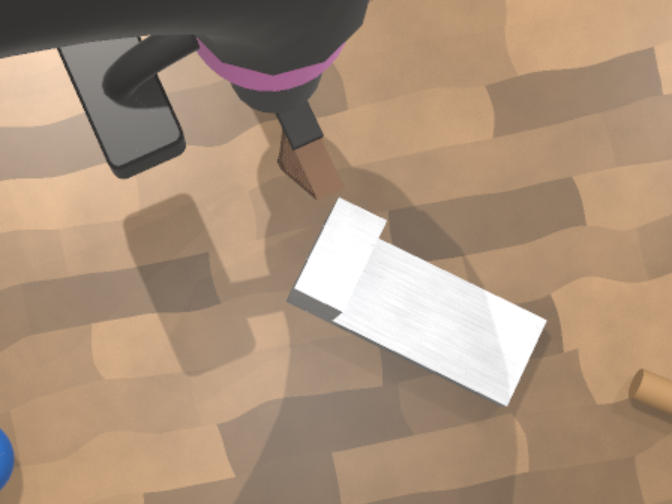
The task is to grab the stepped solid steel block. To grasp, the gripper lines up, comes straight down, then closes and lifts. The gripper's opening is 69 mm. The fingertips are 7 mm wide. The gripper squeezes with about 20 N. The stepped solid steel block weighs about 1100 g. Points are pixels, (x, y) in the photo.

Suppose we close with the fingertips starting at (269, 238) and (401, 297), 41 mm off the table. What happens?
It's held firmly, and lifts cleanly.
